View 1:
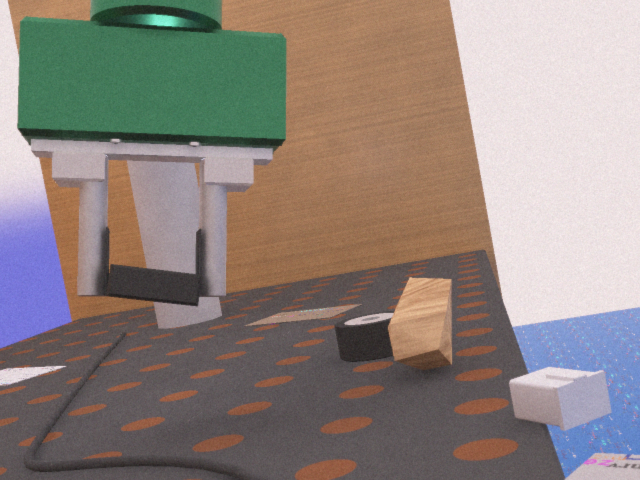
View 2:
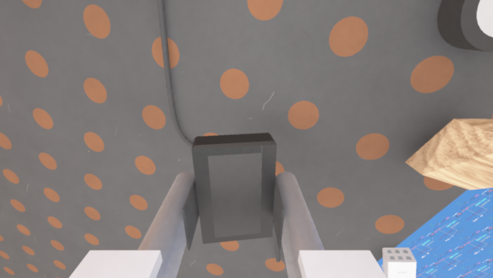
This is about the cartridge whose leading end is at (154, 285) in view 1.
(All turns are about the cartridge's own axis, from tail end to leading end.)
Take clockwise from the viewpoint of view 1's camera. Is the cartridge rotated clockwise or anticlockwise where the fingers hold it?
clockwise

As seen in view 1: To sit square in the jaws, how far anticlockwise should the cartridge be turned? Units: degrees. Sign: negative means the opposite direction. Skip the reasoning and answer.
6
